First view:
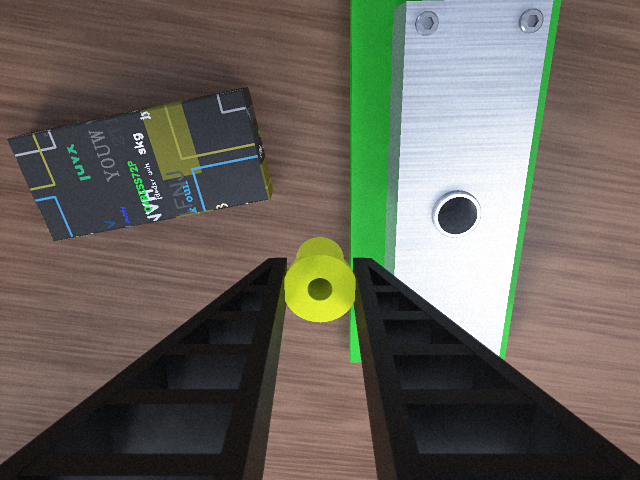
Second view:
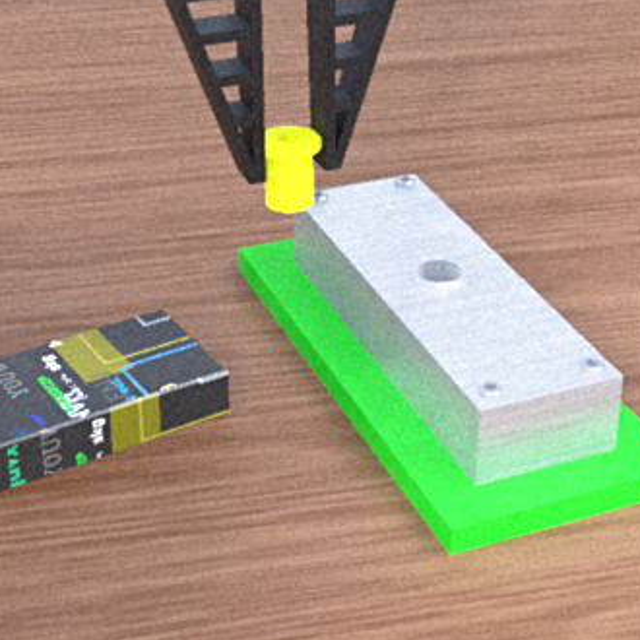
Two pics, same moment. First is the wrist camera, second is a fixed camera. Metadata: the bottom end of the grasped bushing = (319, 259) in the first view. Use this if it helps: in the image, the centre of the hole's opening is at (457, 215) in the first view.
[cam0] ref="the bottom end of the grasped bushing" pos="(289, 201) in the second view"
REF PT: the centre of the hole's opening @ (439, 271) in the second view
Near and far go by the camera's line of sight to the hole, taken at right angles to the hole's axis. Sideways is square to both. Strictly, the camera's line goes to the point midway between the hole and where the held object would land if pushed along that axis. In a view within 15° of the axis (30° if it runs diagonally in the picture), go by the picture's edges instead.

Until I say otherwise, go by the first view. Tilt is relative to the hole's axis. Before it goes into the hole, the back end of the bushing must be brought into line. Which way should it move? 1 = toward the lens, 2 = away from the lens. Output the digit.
2

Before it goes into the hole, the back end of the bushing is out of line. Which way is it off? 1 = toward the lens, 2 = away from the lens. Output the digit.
1
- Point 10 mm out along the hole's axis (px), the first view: (467, 227)
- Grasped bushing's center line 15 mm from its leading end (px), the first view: (319, 285)
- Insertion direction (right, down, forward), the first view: [-0.01, -0.38, 0.93]
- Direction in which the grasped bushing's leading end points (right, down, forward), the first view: [0.00, -0.34, 0.94]
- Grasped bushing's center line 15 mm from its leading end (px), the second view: (287, 145)
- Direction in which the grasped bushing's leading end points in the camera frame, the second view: [0.00, 0.90, 0.43]
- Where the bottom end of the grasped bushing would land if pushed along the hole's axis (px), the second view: (289, 302)
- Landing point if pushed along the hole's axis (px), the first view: (318, 220)
